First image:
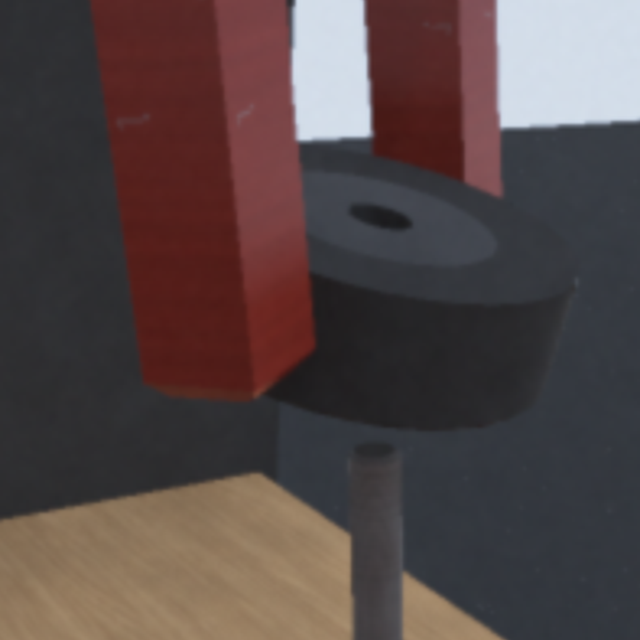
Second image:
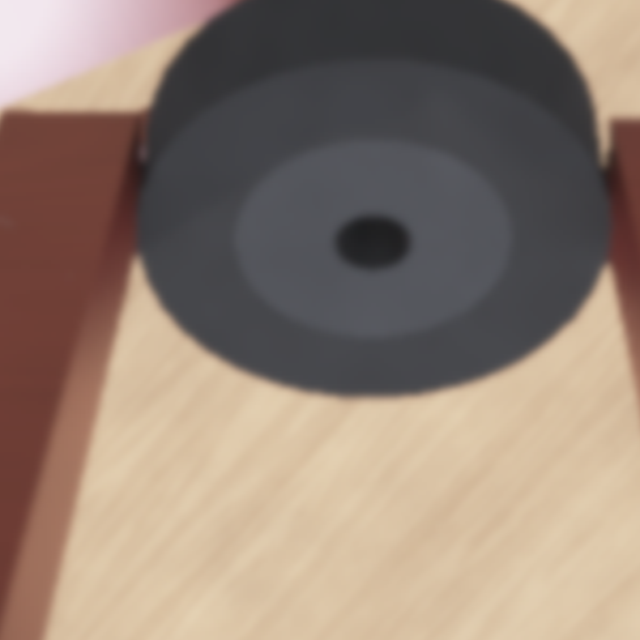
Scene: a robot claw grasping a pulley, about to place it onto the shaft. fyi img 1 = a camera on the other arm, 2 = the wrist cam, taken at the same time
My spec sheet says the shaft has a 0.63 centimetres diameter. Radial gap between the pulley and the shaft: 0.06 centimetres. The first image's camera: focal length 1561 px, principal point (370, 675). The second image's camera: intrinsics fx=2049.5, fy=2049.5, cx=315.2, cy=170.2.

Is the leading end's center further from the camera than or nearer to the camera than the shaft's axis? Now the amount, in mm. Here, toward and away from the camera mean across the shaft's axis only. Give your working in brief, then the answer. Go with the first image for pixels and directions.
The first image: leading end at (351, 339), shaft at (374, 449)
The second image: leading end at (371, 142), shaft at (332, 129)
Let g be the gap along the axis, d the offset away from the first image's camera, and s the offset to the right in the first image
s ≈ -2.4 mm
In the first image it looks 12.7 mm out along the axis: 0.93 g + 0.37 d = 12.7
In the second image it looks 4.1 mm across the axis (right is positive): 0.9 d + 0.43 s = 4.1
Solving: g = 11.4 mm, d = 5.7 mm
Answer: 5.7 mm further

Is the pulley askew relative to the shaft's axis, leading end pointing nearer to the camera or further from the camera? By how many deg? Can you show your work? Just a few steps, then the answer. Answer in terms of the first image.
If it were straight, the pulley would be seen about 72° from end-on
It's seen about 68° from end-on
Its tail end leans 72 - 68 = 4° nearer to the camera, so its leading end points further from the camera
Answer: 4° further

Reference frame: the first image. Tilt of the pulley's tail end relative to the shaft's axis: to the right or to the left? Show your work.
Leading end at (351, 339)
10 mm back along its center line: (370, 256)
If it were straight, that would be at (349, 252)
The difference has a component of 20.8 px to the right
At about 8.83 px/mm, that's 20.8 / 8.83 = 2.4 mm
Its tail end leans asin(2.4 / 10) = 14° that way, so its leading end points to the left
Answer: Right
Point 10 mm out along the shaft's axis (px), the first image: (373, 366)
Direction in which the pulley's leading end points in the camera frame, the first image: [-0.22, 0.81, 0.55]
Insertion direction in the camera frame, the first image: [0.02, 0.87, 0.50]
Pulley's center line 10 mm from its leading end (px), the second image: (372, 209)
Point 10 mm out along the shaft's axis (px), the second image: (330, 172)
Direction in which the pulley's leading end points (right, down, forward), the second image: [0.01, -0.68, 0.74]
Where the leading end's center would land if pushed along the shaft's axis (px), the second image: (372, 93)
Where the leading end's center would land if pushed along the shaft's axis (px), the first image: (354, 432)

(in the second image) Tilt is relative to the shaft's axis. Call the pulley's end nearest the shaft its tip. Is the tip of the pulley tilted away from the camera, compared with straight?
No

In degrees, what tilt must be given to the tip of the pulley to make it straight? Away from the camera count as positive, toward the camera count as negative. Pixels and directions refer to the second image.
+14°
